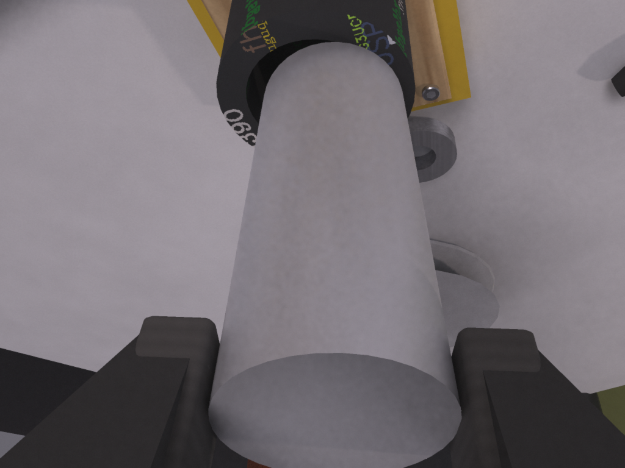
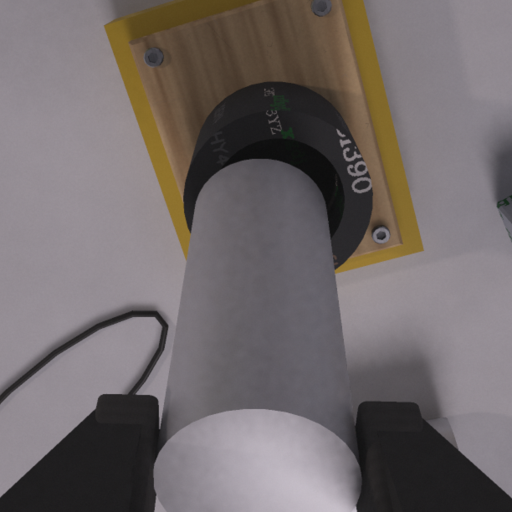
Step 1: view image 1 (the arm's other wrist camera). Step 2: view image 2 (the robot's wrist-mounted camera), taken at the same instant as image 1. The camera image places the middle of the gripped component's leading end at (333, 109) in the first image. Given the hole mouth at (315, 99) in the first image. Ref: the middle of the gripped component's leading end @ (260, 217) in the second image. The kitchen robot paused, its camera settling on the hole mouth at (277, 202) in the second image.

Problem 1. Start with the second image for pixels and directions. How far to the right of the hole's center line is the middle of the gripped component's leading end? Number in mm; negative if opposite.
-4.1
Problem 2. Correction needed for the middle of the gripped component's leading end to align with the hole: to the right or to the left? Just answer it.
Right
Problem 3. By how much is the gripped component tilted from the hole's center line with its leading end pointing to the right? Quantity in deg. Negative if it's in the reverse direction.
1
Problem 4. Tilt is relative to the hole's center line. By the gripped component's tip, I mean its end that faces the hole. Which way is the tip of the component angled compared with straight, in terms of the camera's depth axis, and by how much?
Toward the camera, 11°
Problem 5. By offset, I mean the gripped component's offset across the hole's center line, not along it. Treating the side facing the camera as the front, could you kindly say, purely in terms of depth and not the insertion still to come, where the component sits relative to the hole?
Behind it
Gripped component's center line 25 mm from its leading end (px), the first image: (333, 181)
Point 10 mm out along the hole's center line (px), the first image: (314, 131)
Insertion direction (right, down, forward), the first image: [0.03, -0.82, 0.57]
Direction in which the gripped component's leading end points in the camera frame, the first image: [0.03, -0.69, 0.72]
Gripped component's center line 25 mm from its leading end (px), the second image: (259, 284)
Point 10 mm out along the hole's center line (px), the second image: (278, 218)
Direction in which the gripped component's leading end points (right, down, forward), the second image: [0.05, -0.50, 0.86]
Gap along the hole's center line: 5.2 mm
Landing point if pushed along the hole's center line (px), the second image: (260, 209)
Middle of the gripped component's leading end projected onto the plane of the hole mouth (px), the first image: (333, 93)
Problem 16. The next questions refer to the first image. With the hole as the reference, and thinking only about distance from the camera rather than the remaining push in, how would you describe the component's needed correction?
Further from the camera
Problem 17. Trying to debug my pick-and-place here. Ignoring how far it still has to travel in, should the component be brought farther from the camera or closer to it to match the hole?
Farther
